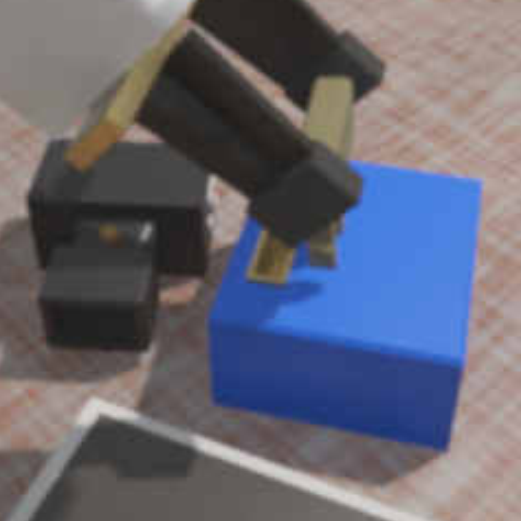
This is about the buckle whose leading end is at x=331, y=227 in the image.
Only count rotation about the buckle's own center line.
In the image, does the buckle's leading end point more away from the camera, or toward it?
Away
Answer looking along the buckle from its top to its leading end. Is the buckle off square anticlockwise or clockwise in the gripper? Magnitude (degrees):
0°
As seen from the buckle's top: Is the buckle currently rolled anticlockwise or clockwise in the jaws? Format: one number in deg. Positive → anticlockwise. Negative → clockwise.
0
